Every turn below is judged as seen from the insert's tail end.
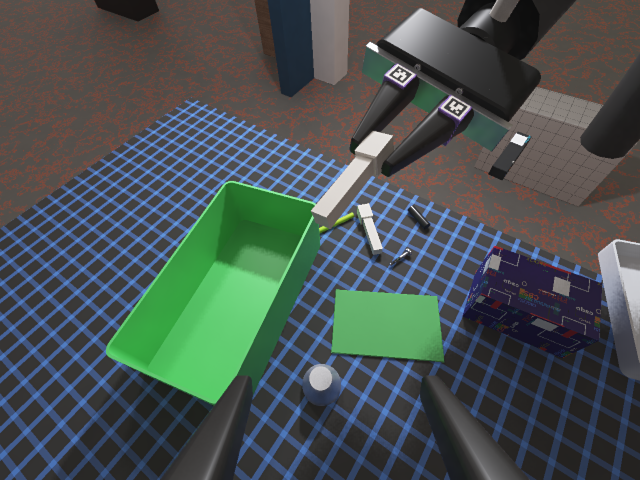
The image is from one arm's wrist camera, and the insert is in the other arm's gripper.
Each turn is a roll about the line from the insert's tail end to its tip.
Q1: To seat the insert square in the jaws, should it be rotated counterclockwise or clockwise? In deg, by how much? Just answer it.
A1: Counterclockwise, 20 degrees
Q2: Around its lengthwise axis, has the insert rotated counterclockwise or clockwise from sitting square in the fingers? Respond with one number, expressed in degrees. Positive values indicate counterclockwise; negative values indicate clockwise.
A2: -20
